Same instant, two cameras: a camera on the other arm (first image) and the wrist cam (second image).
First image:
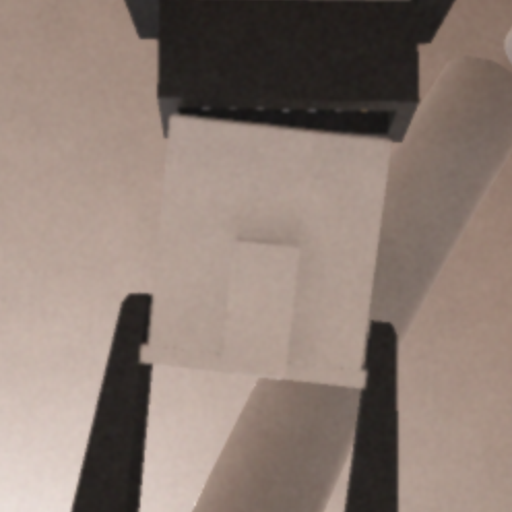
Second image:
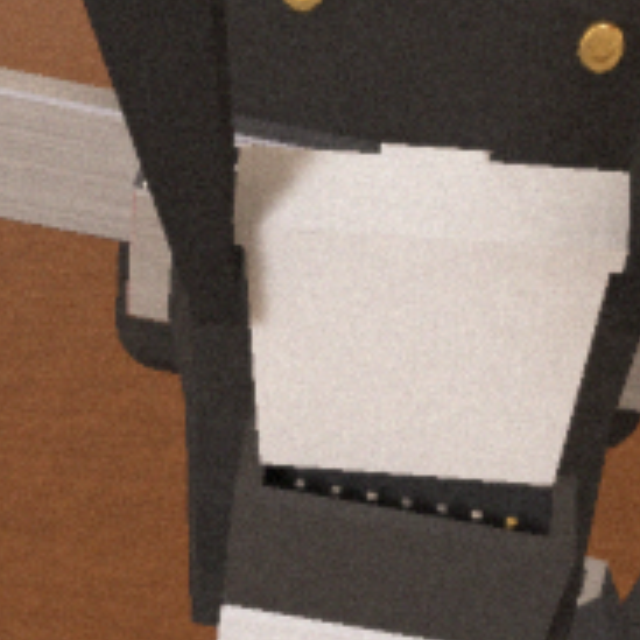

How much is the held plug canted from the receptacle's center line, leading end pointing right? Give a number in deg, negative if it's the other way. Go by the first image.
7

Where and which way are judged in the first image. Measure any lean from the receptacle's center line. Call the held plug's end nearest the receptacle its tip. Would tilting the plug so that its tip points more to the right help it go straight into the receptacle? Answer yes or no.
no

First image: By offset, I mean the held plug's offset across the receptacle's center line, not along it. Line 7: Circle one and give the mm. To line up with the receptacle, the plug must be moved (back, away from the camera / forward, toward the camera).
Back, away from the camera, 2.3 mm

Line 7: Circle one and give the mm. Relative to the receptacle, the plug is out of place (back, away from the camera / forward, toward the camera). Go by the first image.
Forward, toward the camera, 2.3 mm

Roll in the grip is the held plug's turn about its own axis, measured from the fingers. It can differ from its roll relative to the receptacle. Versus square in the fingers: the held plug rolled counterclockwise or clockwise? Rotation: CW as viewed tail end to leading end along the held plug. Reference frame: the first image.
Clockwise

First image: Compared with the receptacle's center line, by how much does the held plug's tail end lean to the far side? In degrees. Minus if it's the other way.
17

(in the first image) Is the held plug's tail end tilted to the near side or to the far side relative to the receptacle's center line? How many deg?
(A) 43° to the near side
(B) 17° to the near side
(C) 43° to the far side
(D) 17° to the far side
D

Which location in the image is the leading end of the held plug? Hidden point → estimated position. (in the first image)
(281, 130)

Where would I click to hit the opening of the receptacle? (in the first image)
(286, 121)

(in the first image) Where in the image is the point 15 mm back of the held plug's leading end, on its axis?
(265, 267)

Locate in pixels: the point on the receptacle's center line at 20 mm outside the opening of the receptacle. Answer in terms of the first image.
(286, 292)

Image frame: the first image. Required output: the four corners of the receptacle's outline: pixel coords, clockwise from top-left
(177, 107), (397, 110), (388, 134), (180, 131)

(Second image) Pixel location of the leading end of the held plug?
(408, 446)

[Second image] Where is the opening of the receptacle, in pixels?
(409, 487)

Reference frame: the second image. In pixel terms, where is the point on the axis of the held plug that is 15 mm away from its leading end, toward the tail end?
(420, 323)

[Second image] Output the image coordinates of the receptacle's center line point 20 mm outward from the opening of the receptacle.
(462, 266)

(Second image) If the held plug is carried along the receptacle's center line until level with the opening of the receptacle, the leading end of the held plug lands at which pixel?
(403, 468)

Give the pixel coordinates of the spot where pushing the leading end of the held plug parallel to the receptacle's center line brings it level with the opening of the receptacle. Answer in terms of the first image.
(281, 111)
